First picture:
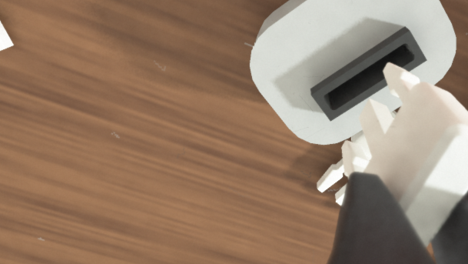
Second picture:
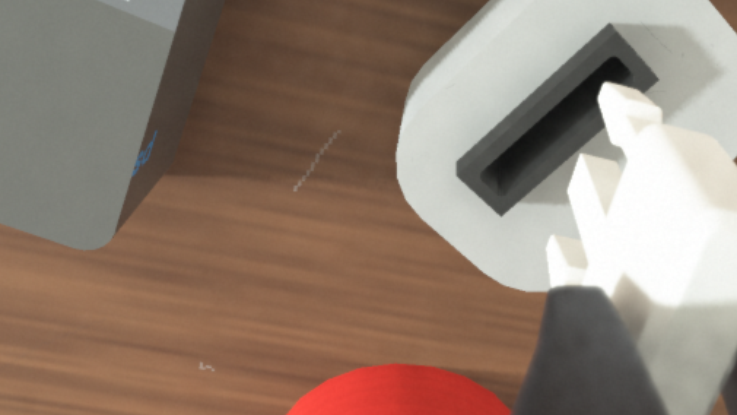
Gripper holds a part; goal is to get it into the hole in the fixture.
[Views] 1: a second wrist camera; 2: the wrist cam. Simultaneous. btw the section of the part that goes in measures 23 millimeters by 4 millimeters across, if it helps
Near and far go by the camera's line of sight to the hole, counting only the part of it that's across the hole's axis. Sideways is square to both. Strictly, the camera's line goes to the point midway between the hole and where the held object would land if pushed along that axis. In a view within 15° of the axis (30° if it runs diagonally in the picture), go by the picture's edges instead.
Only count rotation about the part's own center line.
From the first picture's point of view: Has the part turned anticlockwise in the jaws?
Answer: no
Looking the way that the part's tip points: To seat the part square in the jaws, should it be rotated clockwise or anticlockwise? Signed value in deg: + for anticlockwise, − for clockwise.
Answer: 13
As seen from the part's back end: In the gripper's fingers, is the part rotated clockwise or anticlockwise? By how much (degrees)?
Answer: 13 degrees clockwise
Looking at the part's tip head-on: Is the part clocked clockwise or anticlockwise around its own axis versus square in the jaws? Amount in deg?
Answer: 13 degrees anticlockwise
